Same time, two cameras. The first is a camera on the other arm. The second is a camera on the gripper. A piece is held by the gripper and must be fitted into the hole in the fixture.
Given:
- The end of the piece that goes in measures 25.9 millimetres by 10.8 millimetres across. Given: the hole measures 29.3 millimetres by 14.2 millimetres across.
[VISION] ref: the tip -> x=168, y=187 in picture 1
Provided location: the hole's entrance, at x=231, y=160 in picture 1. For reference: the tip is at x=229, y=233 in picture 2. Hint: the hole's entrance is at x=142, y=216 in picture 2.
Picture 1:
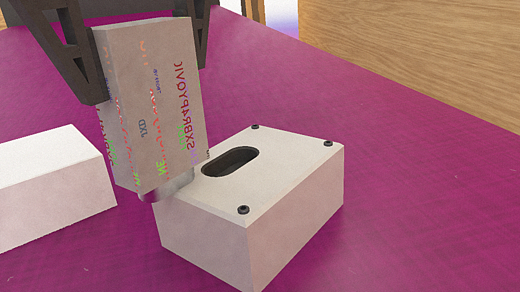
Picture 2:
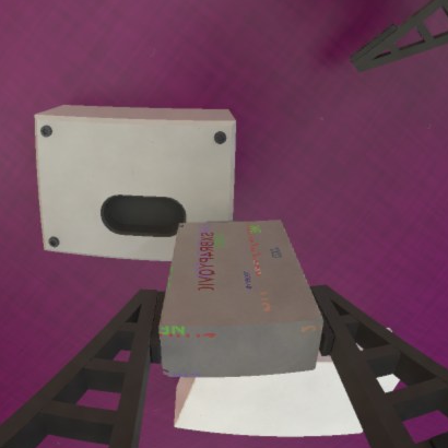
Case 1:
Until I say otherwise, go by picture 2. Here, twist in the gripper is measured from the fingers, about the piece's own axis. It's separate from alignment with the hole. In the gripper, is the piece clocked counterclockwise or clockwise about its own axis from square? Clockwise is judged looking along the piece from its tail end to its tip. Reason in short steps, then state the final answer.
Across its tip, its midline runs from x=195, y=234 to x=263, y=232
Square in the fingers, that would run from x=195, y=233 to x=262, y=233
So it's rolled about 2° counterclockwise
So: Counterclockwise
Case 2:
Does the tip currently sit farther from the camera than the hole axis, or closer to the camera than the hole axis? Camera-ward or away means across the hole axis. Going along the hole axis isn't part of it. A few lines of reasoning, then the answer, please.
Picture 2: tip at x=229, y=233, hole at x=142, y=216
Picture 1: tip at x=168, y=187, hole at x=231, y=160
Let g be the gap along the axis, d the offset away from picture 2's camera, and s the offset to the right in picture 2
s ≈ 31.4 mm
In picture 2 it looks -3.5 mm out along the axis: 0.41 g + 0.88 d - 0.24 s = -3.5
In picture 1 it looks -7.6 mm out along the axis: 0.89 g + 0.34 d - 0.31 s = -7.6
Solving: g = 0.8 mm, d = 4.2 mm
So: Farther
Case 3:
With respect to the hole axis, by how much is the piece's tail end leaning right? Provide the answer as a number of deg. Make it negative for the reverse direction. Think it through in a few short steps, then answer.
Tip at x=229, y=233
50 mm back along its center line: x=237, y=317
If it were straight, that would be at x=245, y=315
The difference has a component of 7.0 px left
At about 4.05 px/mm, that's 7.0 / 4.05 = 1.7 mm
Its tail end leans asin(1.7 / 50) = 2° that way, so its tip points right
So: -2
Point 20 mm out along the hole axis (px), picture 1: x=225, y=119
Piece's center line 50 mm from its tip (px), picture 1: x=144, y=63
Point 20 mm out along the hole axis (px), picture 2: x=134, y=240
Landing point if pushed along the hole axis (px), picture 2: x=229, y=232
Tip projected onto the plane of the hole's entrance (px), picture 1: x=168, y=188
